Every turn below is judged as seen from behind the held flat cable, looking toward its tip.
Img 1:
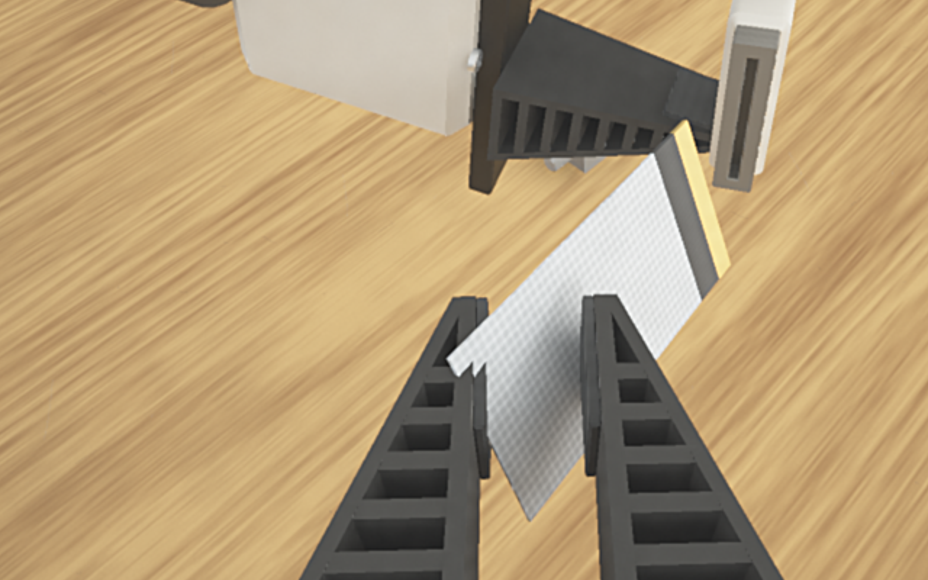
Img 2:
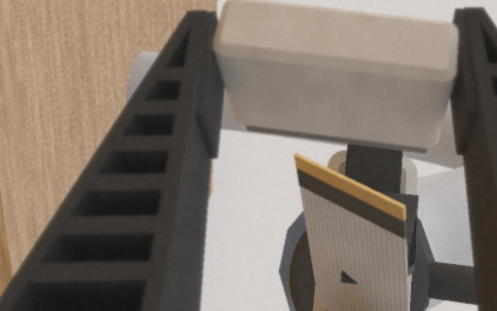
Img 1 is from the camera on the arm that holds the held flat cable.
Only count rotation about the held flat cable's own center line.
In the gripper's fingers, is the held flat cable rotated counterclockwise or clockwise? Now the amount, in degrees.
counterclockwise, 24°
